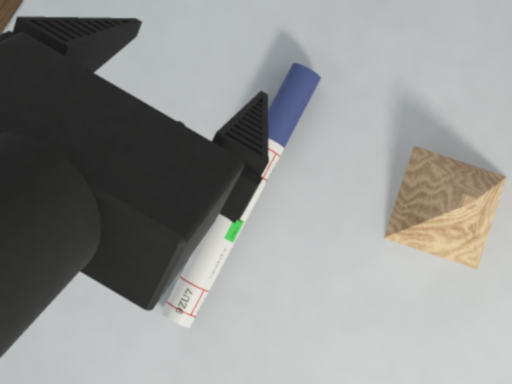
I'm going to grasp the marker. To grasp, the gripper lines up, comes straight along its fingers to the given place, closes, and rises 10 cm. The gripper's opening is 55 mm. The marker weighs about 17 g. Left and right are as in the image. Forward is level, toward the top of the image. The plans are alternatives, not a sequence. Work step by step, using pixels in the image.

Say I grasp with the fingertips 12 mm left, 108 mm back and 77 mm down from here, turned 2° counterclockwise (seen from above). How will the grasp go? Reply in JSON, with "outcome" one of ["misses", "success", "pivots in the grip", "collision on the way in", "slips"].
Open fingertips: [135, 287] and [233, 340]
Their height above the table: 7 mm
Way in: clear.
The fingers overlap it by 10 mm from their tips.
Width at the pads: 15 mm
Once gripped, the pads press on it head-on.
Weight: about 17 g
Center of mass: [242, 193]
The pads can hold that.
Answer: {"outcome": "success"}

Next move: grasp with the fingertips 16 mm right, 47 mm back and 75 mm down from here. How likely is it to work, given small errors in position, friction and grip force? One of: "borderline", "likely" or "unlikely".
Open fingertips: [194, 164] and [289, 219]
Their height above the table: 9 mm
Way in: clear.
The fingers overlap it by 11 mm from their tips.
Width at the pads: 15 mm
Once gripped, the pads press on it head-on.
Weight: about 17 g
Center of mass: [242, 193]
The pads can hold that.
Answer: likely

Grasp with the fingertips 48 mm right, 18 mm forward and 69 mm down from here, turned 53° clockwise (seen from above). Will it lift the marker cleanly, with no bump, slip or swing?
Open fingertips: [300, 4] and [314, 114]
Their height above the table: 15 mm
Way in: clear.
The fingers overlap it by 4 mm from their tips.
They meet a corner or a slope.
That's too steep for friction to hold.
Answer: No
